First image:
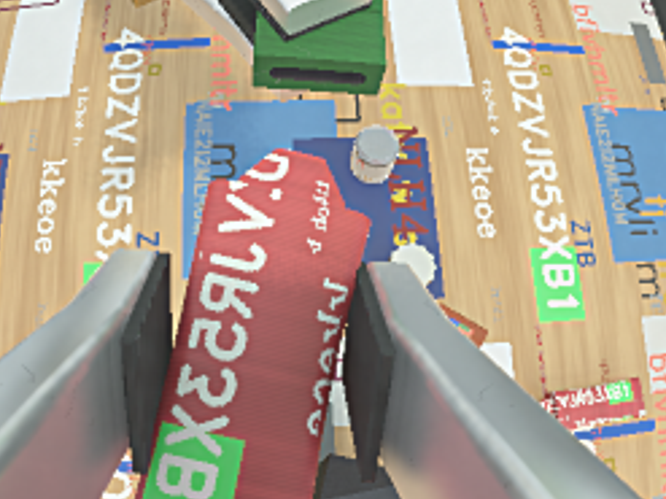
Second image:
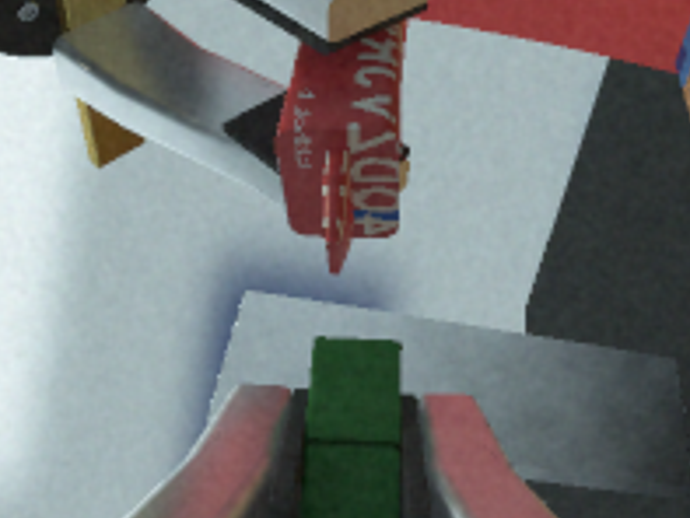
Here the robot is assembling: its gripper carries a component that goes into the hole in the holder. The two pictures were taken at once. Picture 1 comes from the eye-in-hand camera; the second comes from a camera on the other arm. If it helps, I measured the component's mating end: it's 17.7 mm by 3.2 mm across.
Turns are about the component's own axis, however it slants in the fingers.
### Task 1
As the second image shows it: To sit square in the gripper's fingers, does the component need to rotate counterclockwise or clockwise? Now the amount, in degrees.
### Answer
4 degrees clockwise

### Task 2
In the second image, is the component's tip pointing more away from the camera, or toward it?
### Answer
Toward

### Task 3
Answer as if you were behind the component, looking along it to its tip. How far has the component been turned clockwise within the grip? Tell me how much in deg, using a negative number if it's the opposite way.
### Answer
+4

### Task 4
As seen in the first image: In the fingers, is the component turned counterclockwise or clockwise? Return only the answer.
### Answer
Clockwise
